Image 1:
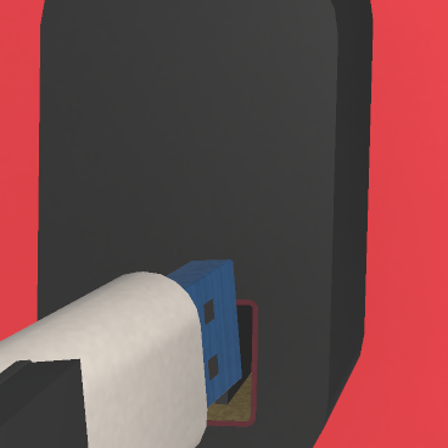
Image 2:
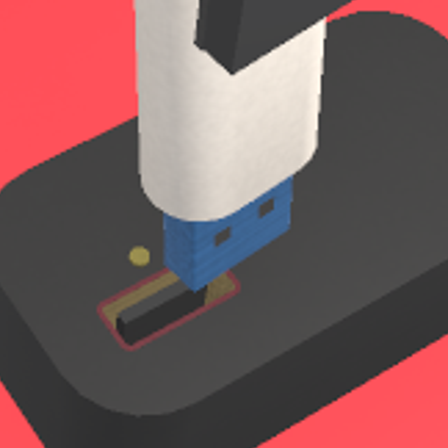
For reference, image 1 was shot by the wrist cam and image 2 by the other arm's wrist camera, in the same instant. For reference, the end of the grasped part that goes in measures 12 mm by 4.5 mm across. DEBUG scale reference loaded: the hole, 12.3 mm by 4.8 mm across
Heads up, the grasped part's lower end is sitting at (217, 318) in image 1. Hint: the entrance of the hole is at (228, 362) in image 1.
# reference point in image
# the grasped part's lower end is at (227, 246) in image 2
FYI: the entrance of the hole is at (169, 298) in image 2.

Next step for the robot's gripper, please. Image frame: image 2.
Swing the grasped part's rear end 6 degrees right and 6 degrees closer to the camera, pivoting on its tip. Turn it 6 degrees clockwise, as seen from its rear end. Shift the grasped part 5 mm left and 4 mm closer to the camera. Then push it straight in.
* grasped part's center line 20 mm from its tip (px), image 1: (99, 404)
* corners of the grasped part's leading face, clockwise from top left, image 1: (190, 259), (233, 258), (243, 378), (200, 378)
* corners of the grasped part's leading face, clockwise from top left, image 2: (163, 264), (259, 201), (290, 229), (194, 294)
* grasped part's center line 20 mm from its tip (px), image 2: (230, 99)
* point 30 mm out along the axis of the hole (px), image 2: (195, 110)
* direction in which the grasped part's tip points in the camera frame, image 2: [0.02, 0.69, 0.72]
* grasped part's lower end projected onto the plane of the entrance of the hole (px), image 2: (223, 270)
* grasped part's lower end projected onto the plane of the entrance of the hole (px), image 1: (230, 304)
